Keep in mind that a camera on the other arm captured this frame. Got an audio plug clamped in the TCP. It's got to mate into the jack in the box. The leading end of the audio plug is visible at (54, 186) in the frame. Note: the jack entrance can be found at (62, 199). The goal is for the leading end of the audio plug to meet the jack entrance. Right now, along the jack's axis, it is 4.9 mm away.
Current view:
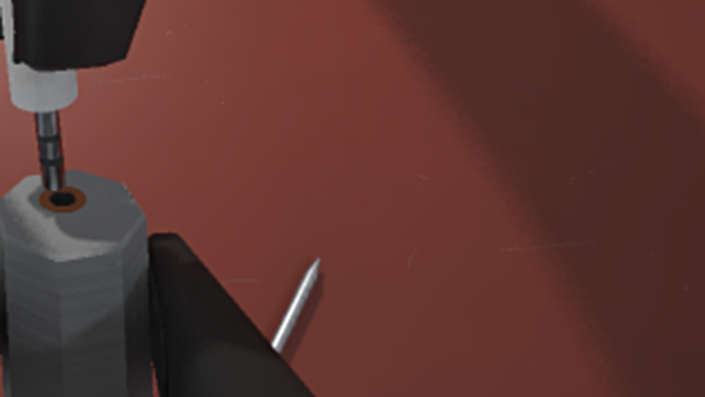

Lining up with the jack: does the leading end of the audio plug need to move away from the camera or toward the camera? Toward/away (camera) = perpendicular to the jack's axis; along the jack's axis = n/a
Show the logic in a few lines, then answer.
Tip at (54, 186), jack at (62, 199)
Gap along the axis ≈ 4.9 mm
Pushed straight in, it lands at (56, 219)
Its miss has a component of 20.3 px toward the camera
Scale that way ≈ 4.0 px/mm
Offset = 20.3 / 4.0 = 5.1 mm
Final answer: Away

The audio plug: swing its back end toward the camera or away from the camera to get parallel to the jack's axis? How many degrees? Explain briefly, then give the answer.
Tip at (54, 186)
10 mm back along its center line: (47, 121)
If it were straight, that would be at (51, 117)
The difference has a component of 2.9 px toward the camera
At about 3.17 px/mm, that's 2.9 / 3.17 = 0.9 mm
Its back end leans asin(0.9 / 10) = 5° that way, so its tip points away from the camera
Final answer: Away, 5°

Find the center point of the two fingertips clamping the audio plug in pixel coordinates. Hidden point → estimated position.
(38, 48)

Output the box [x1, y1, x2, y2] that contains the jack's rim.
[49, 191, 76, 207]

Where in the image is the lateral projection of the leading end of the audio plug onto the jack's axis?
(61, 167)

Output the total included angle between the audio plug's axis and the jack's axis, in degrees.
6°
